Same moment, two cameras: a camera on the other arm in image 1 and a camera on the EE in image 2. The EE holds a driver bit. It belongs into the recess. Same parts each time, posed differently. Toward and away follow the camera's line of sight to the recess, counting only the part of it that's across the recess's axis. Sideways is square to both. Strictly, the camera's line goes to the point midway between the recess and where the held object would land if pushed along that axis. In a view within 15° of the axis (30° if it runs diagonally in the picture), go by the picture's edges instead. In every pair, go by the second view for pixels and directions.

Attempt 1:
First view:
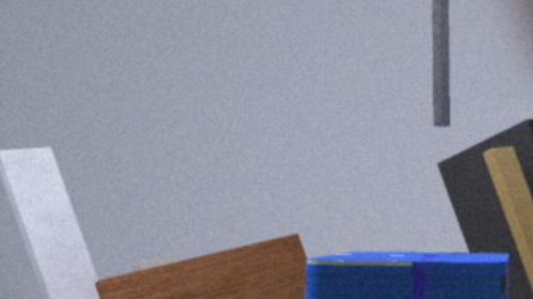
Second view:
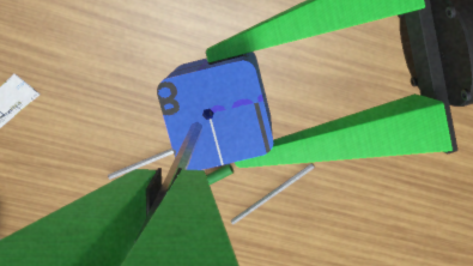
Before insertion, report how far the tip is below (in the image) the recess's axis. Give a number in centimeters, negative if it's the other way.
-0.2
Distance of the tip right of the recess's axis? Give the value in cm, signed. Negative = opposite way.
-0.1
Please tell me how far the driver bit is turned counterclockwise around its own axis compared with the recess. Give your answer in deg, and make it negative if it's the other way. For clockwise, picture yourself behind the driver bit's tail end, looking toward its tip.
7
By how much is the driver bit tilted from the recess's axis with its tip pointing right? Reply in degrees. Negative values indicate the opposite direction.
0
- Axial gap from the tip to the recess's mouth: 2.8 cm

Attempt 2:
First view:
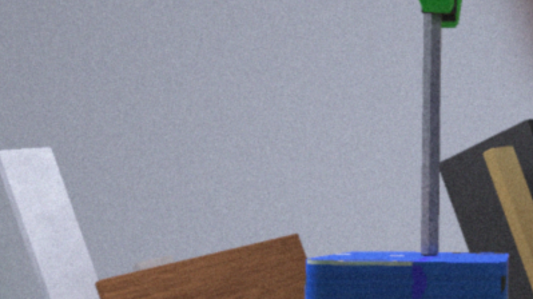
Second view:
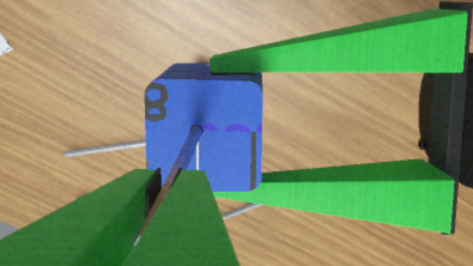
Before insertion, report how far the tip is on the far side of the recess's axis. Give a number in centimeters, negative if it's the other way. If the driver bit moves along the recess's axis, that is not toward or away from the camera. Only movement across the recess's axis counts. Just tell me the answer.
0.0
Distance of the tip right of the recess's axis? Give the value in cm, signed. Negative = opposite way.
0.0
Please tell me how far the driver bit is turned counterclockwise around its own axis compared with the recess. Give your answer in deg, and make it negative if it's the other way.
0
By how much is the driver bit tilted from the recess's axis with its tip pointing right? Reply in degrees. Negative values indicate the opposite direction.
0
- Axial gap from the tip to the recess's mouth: 0.0 cm

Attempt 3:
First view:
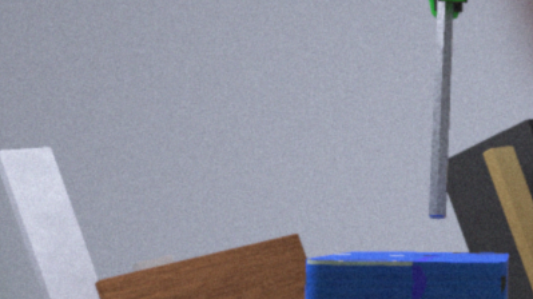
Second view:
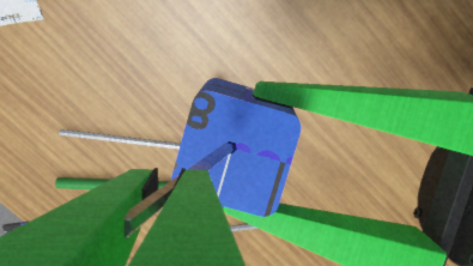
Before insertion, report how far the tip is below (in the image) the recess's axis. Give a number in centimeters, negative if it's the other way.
-0.2
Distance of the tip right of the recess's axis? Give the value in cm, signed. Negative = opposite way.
-0.1
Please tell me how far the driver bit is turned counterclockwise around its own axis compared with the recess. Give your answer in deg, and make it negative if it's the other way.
2
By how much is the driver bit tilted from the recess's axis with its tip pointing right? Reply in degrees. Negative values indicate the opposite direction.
11
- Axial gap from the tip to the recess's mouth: 0.8 cm
